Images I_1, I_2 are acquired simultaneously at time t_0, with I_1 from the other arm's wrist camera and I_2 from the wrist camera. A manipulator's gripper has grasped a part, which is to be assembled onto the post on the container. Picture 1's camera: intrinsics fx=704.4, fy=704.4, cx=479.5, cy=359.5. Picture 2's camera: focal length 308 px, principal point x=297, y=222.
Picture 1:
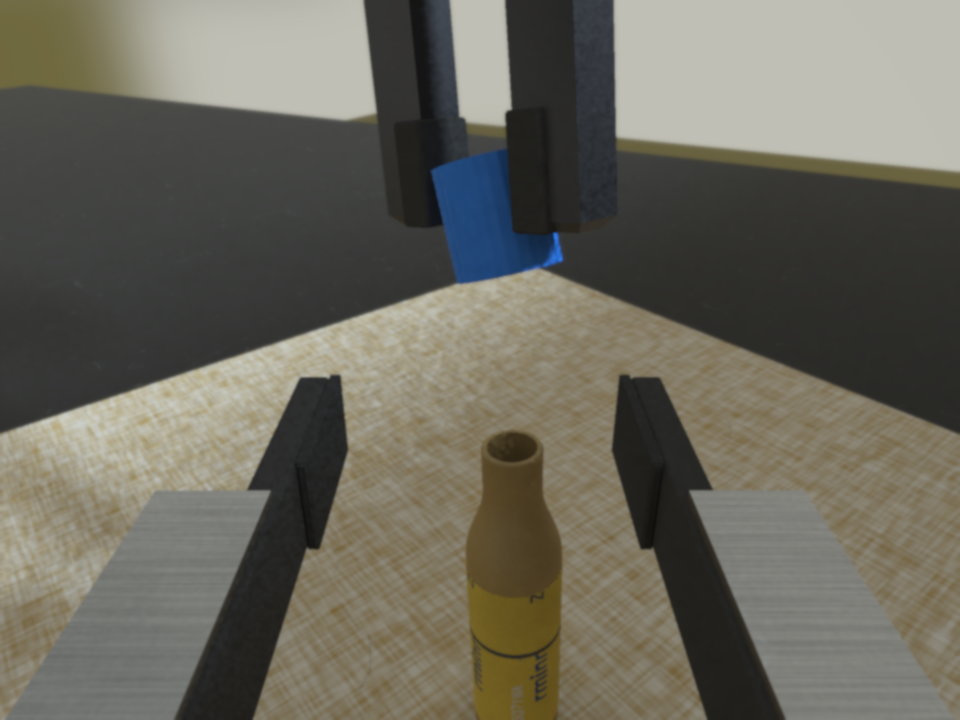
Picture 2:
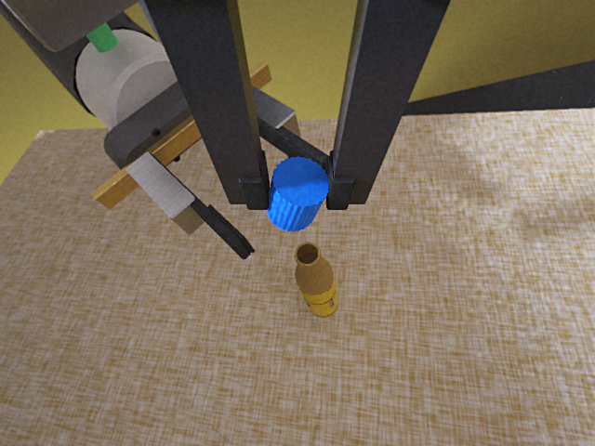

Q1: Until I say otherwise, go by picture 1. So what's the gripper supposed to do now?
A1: Tilt the part's tail end 11 degrees right and 18 degrees to the near side, pivoting on its lower end. Shift the part 1.6 mm to the far side. Then push it straight on.
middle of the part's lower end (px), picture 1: x=509, y=271
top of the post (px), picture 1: x=511, y=446
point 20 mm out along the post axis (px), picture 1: x=510, y=367
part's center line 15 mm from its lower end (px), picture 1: x=492, y=192
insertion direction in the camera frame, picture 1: [0.04, 0.88, 0.48]
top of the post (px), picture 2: x=307, y=253
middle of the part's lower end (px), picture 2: x=290, y=208
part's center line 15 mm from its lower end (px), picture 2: x=298, y=189
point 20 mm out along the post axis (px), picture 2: x=301, y=235
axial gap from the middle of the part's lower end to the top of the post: 41.8 mm
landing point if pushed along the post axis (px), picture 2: x=305, y=252
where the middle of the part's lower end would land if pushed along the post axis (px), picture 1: x=512, y=451
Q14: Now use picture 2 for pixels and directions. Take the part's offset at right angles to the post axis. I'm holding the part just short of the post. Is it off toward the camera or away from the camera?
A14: It's off away from the camera.
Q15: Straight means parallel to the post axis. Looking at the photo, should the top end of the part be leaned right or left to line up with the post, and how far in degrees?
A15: Left, 18°
